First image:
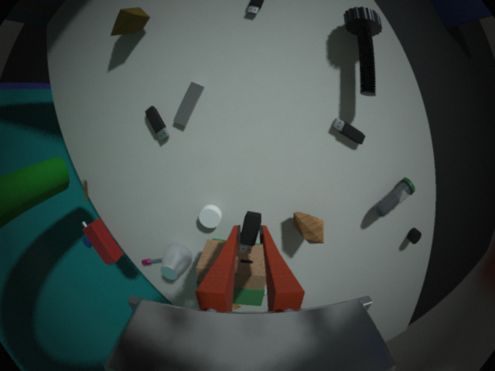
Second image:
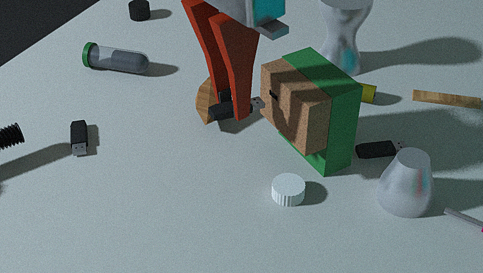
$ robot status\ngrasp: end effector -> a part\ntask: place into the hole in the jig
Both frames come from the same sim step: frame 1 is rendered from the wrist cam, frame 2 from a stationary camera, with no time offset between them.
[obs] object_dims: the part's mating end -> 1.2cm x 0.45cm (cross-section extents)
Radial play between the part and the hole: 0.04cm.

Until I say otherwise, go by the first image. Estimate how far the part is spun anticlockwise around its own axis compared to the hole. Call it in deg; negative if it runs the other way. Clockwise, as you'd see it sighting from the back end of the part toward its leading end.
2
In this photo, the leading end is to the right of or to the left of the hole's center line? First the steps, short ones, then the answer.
Leading end at (244, 251), hole at (246, 261)
Gap along the axis ≈ 13.2 mm
Pushed straight in, it lands at (243, 261)
Its miss has a component of 2.8 px to the left
Scale that way ≈ 0.97 px/mm
Offset = 2.8 / 0.97 = 2.9 mm
=> left
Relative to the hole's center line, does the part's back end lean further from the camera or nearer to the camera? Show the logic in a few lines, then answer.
Leading end at (244, 251)
30 mm back along its center line: (250, 228)
If it were straight, that would be at (247, 226)
The difference has a component of 0.9 px nearer to the camera
At about 0.56 px/mm, that's 0.9 / 0.56 = 1.6 mm
Its back end leans asin(1.6 / 30) = 3° that way, so its leading end points further from the camera
=> nearer
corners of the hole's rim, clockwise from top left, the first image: (240, 259), (252, 260), (252, 263), (240, 262)
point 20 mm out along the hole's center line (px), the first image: (248, 246)
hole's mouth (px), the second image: (273, 95)
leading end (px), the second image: (262, 101)
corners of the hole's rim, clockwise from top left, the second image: (269, 89), (277, 96), (277, 101), (269, 94)
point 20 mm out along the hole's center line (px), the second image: (253, 102)
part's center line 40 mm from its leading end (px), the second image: (217, 112)
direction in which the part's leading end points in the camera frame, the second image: [0.91, -0.23, 0.35]
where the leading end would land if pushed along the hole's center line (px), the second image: (275, 97)
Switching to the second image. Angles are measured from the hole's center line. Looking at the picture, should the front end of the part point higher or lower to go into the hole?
higher
